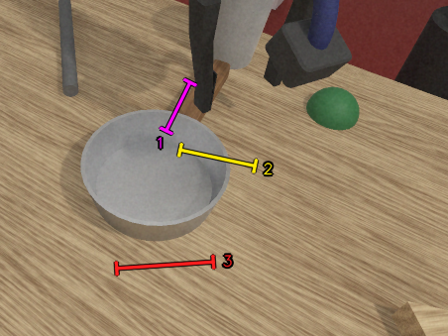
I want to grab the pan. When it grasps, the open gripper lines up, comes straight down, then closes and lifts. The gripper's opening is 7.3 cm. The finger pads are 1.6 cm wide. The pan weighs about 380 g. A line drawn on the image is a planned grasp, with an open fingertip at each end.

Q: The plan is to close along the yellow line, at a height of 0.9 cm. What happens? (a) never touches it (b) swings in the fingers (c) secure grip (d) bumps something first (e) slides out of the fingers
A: b
